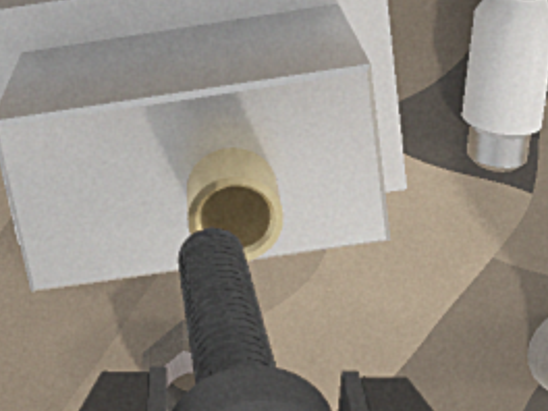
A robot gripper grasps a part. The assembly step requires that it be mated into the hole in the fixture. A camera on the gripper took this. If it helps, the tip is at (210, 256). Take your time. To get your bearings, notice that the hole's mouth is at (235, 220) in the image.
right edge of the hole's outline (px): (270, 217)
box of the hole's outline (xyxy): [200, 188, 271, 251]
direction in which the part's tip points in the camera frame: [-0.07, -0.28, 0.96]
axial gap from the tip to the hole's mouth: 6.5 mm
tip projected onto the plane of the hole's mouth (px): (209, 237)

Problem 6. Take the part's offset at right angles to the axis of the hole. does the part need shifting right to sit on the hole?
yes

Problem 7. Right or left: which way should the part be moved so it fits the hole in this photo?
right

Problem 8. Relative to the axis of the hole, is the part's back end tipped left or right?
right

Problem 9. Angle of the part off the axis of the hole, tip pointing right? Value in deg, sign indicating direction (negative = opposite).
-4

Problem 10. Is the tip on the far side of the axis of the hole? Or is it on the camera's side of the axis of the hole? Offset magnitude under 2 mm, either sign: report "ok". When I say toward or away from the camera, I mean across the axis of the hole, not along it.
far side

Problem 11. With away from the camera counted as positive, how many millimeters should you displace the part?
-3.1 mm
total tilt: 4°
